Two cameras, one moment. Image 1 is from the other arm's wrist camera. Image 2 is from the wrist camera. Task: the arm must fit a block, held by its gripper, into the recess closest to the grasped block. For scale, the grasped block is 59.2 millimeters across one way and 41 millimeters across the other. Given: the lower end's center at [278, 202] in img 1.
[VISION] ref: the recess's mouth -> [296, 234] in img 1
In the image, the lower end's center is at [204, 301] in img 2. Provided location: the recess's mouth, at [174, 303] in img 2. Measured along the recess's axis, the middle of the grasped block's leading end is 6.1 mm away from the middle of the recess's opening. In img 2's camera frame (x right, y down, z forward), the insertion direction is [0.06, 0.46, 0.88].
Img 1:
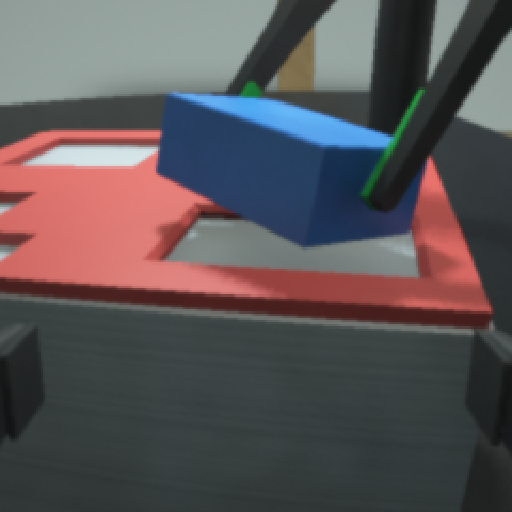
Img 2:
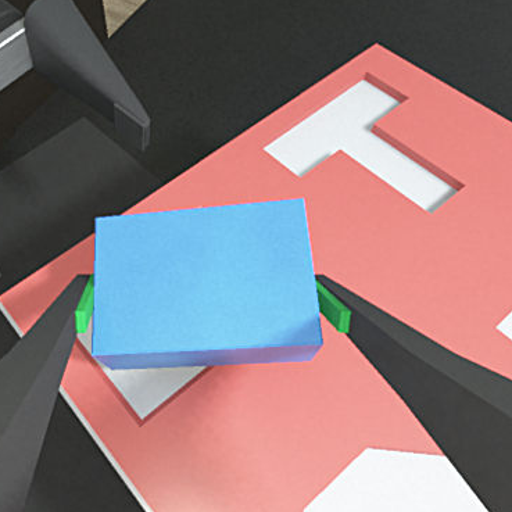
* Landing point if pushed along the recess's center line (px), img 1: [278, 224]
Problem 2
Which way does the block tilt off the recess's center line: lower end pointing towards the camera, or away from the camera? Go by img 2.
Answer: Away
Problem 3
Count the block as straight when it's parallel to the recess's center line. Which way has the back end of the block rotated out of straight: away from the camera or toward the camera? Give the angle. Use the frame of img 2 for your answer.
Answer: Toward the camera, 8°
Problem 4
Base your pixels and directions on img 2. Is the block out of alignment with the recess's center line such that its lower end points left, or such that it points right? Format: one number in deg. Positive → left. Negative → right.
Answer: -6
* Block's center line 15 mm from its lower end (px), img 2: [201, 285]
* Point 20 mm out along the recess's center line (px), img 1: [297, 159]
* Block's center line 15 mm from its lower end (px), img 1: [289, 149]
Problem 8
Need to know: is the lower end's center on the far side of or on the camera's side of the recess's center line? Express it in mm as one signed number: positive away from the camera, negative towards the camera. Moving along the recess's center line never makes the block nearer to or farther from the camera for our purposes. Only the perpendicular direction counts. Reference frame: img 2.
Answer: -2.1
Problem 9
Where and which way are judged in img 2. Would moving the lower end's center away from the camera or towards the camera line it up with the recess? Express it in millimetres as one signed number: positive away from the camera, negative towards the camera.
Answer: 2.1
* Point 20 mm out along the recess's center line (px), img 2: [173, 273]
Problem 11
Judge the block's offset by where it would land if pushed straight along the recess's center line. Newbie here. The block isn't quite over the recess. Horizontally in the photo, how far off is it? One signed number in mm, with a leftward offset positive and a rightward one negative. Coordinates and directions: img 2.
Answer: -9.6 mm
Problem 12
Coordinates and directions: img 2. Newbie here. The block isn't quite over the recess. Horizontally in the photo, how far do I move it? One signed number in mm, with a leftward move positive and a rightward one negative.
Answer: +9.6 mm
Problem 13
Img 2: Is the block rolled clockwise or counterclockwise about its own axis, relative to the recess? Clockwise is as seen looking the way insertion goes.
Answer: Clockwise
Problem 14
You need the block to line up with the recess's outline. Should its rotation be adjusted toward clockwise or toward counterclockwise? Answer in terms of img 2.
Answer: It should be adjusted toward counterclockwise.
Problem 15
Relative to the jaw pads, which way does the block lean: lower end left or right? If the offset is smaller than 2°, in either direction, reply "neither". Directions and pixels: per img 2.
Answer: Right
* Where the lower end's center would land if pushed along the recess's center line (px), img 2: [204, 309]
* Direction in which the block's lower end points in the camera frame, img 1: [-0.18, 0.91, 0.37]
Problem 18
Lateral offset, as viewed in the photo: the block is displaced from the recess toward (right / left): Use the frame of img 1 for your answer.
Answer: Left
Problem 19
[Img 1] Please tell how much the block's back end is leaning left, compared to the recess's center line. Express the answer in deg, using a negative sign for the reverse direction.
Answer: -10
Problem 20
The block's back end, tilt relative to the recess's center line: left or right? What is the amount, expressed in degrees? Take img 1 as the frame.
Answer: 10° right
